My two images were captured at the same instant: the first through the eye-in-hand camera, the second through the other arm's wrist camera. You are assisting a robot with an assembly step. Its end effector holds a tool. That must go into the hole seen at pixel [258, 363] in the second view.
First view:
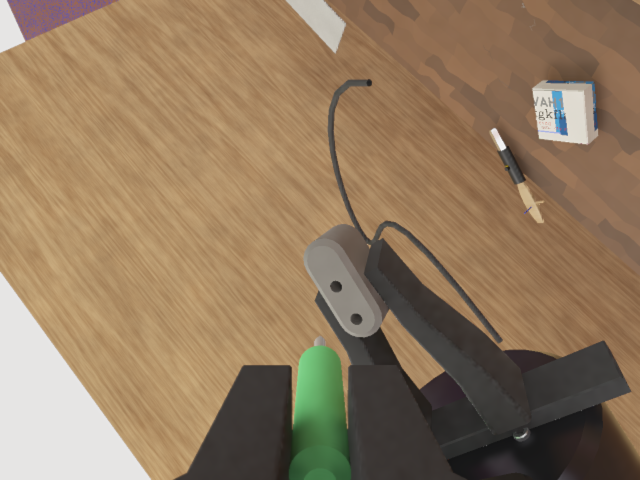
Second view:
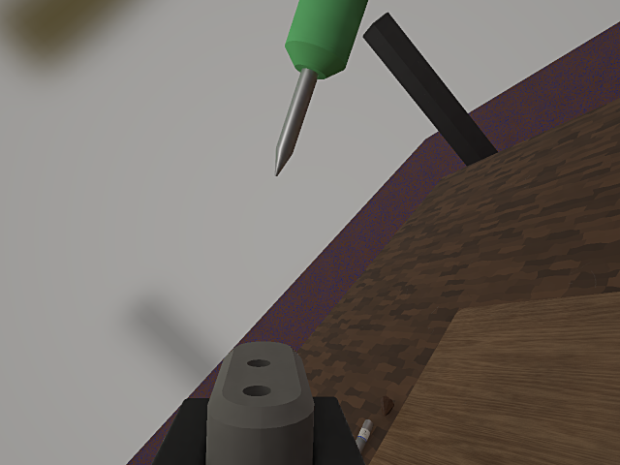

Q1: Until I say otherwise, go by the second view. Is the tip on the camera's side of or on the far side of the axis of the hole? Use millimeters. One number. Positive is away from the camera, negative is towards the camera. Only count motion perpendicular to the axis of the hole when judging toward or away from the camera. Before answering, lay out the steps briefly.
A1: The second view: tip at [275, 176], hole at [258, 363]
The first view: tip at [320, 336], hole at [336, 286]
Let g be the gap along the axis, d the offset away from the second view's camera, and s the offset to the right in the second view
s ≈ 1.6 mm
In the second view it looks 23.8 mm out along the axis: 0.95 g + 0.3 d = 23.8
In the first view it looks 4.8 mm across the axis (right is positive): -0.95 d + 0.3 s = 4.8
Solving: g = 26.5 mm, d = -4.5 mm
Final answer: -4.5
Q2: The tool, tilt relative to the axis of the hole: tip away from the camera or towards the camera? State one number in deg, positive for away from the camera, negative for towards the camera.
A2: 7
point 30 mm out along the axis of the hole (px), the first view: [298, 328]
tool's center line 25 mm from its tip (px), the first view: [320, 385]
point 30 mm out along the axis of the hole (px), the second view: [265, 154]
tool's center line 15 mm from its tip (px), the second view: [312, 65]
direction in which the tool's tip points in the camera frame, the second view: [-0.32, 0.94, 0.09]
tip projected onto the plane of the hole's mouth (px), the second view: [269, 373]
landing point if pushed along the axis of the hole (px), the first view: [349, 298]
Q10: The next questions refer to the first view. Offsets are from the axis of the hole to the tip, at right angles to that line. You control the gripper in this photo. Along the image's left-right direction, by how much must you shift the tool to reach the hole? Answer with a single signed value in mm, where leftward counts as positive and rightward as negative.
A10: +3.8 mm
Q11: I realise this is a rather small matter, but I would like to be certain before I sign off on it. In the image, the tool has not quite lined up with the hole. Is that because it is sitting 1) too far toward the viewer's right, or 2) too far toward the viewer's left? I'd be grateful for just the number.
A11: 1
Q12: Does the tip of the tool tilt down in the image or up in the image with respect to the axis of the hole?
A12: down
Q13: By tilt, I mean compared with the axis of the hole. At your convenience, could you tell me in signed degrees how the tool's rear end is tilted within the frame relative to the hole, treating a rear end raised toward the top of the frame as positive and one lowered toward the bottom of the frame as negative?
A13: +3°
